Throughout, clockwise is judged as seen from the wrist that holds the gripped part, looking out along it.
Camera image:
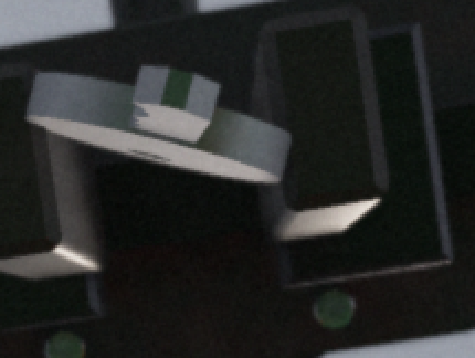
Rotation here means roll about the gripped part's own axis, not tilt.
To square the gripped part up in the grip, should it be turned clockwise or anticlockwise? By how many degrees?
clockwise, 23 deg
